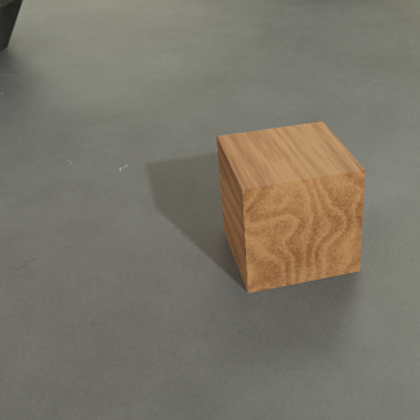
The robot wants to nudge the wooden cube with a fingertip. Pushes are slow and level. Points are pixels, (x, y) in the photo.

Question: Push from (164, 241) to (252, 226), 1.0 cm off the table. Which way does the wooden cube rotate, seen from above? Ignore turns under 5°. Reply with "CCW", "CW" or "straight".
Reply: straight

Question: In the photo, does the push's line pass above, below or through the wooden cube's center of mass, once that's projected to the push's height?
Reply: Through it

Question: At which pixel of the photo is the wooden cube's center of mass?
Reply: (287, 202)

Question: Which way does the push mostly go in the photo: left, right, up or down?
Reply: right
